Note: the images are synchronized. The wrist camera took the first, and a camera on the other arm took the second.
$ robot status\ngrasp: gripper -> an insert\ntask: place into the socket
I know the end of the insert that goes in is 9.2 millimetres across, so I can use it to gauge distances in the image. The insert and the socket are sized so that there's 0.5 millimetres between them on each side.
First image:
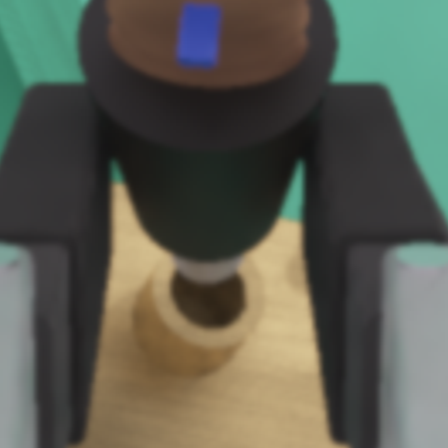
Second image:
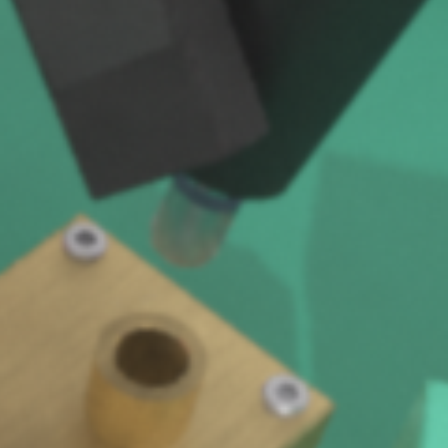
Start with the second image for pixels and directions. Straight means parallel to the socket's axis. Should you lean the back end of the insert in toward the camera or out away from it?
toward
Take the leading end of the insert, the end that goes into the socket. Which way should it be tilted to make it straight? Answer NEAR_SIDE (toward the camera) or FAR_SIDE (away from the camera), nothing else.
FAR_SIDE
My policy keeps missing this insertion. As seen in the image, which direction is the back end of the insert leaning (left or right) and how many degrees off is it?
Right, 10 degrees
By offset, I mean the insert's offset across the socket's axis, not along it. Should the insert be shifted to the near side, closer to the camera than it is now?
Yes
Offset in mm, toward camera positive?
-5.1 mm
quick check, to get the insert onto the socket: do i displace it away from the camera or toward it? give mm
toward the camera, 5.1 mm
